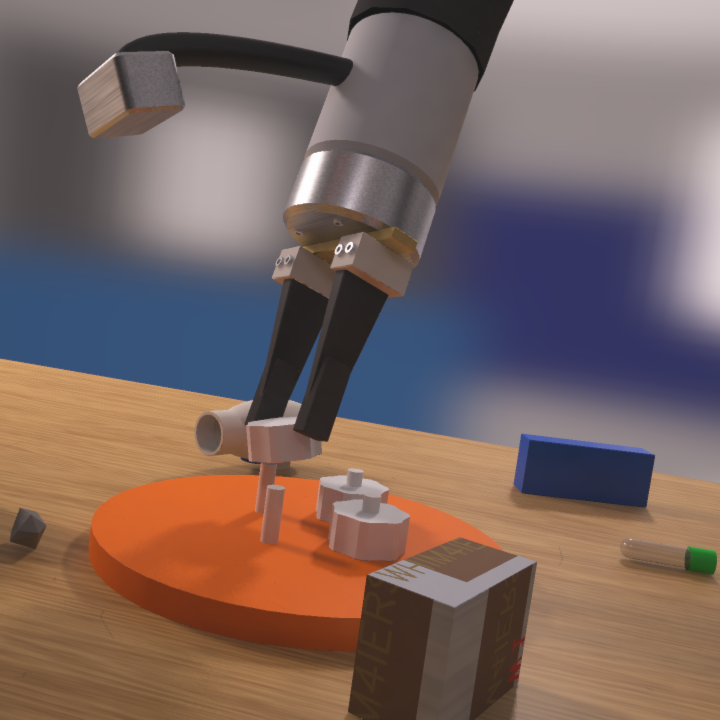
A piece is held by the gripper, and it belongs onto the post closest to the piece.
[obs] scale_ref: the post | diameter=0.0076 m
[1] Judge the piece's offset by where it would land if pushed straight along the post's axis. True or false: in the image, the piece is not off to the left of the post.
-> True
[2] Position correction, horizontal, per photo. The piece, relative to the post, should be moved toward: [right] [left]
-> Left
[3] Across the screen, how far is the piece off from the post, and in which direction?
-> 7.1 mm to the right
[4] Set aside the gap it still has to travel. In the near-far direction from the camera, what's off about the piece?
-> It's too near the camera.
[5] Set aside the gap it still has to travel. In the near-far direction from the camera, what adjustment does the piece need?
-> Move it farther from the camera.
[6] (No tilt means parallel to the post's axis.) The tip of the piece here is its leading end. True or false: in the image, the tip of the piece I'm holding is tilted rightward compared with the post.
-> True
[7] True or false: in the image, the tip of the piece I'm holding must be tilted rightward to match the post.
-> False
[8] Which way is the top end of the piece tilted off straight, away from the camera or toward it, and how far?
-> Away from the camera, 4 degrees
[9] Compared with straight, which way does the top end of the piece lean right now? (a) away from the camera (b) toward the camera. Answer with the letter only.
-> a
